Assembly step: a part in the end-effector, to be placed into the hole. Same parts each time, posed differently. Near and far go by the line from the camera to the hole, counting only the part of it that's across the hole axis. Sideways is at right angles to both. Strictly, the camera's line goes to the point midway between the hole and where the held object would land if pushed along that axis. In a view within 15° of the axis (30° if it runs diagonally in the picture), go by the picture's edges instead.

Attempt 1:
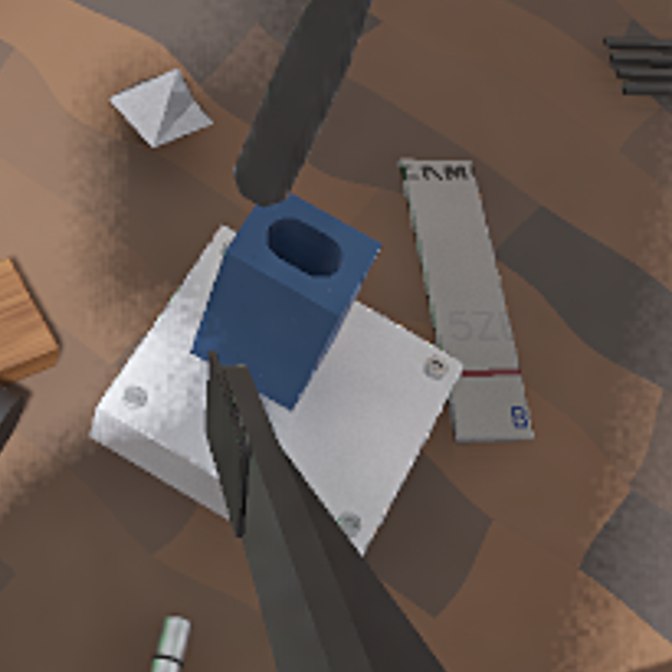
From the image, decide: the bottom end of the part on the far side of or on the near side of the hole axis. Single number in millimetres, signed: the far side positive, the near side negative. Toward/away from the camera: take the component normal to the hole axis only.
2.1
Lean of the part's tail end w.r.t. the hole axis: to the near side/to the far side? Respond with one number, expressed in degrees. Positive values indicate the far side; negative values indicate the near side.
7
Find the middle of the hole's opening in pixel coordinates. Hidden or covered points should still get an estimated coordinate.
(304, 247)

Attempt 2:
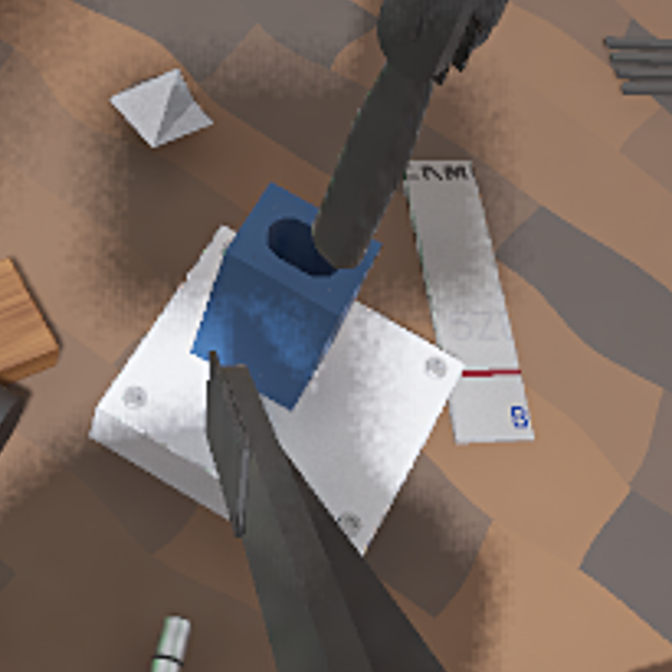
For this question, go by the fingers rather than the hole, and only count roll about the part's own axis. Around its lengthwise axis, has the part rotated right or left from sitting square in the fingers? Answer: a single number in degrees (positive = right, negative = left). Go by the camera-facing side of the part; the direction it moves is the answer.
0
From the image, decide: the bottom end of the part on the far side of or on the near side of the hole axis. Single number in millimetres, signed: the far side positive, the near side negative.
-3.9
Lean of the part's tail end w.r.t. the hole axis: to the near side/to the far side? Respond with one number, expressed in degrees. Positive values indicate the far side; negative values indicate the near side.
-3
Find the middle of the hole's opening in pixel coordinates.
(304, 247)
